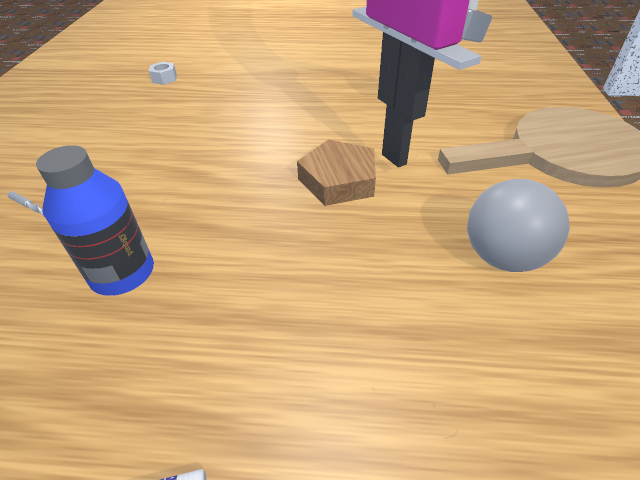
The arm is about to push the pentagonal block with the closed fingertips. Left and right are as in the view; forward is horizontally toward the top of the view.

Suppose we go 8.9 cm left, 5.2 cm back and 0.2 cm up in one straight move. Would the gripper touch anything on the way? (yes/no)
yes
